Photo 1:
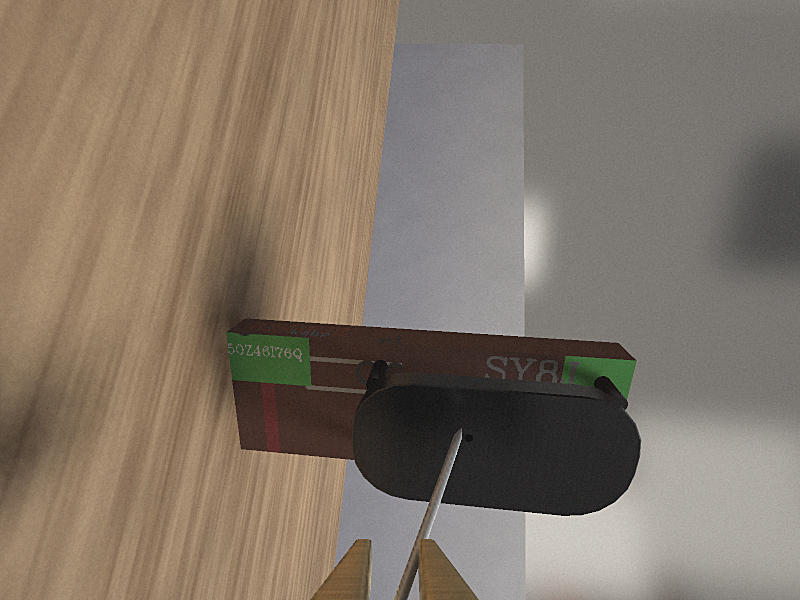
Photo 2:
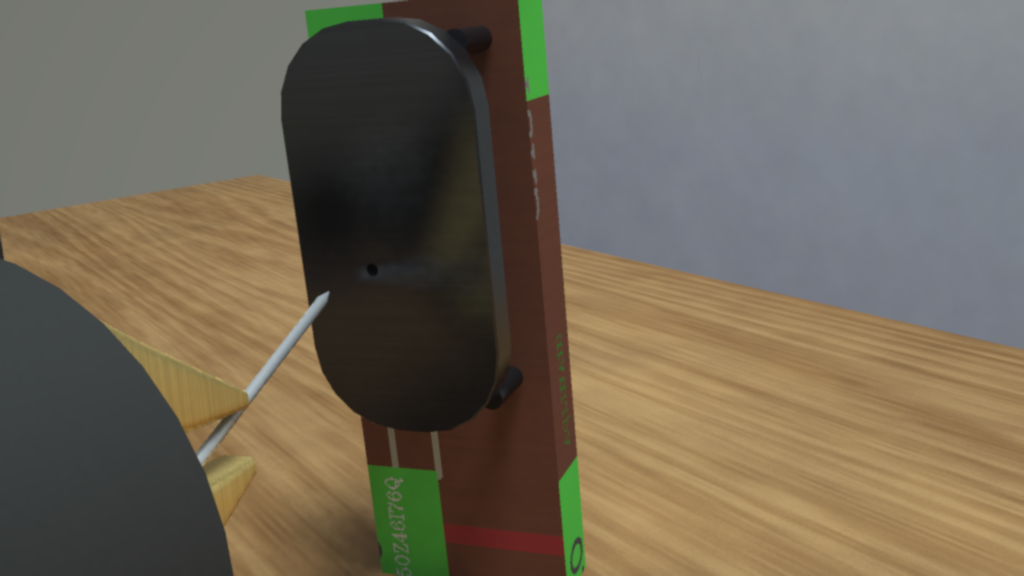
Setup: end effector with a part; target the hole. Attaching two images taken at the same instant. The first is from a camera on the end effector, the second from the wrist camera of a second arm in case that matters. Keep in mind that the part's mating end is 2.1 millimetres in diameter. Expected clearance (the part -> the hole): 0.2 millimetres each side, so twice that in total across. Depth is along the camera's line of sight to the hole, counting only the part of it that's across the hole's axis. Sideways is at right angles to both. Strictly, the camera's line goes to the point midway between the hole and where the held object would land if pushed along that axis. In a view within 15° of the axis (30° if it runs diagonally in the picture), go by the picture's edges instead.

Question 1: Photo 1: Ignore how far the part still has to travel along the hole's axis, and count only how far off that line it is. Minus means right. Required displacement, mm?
-2 mm
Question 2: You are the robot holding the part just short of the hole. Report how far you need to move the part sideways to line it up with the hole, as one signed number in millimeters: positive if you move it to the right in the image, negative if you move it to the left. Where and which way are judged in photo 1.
+2 mm
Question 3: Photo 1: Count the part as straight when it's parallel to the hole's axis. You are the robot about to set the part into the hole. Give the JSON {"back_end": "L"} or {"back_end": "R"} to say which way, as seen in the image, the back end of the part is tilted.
{"back_end": "L"}
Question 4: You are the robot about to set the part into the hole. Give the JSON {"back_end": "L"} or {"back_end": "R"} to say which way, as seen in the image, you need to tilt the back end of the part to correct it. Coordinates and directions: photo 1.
{"back_end": "R"}
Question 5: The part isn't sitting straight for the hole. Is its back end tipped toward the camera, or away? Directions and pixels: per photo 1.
Away
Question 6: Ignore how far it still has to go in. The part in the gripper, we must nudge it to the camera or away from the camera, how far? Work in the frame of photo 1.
Away from the camera, 7 mm.
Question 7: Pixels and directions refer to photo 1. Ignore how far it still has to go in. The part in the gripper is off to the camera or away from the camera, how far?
To the camera, 7 mm.
